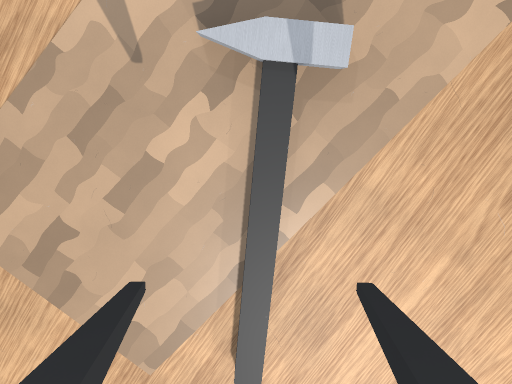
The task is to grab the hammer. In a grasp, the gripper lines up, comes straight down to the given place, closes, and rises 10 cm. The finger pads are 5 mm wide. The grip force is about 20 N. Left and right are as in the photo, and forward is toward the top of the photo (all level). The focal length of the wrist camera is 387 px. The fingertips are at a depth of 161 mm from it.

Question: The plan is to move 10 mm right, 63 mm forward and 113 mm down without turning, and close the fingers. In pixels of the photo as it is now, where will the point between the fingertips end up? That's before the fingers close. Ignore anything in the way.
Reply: (266, 113)

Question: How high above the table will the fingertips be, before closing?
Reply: 6 mm

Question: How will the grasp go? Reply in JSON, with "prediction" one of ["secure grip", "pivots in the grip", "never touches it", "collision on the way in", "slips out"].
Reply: {"prediction": "secure grip"}
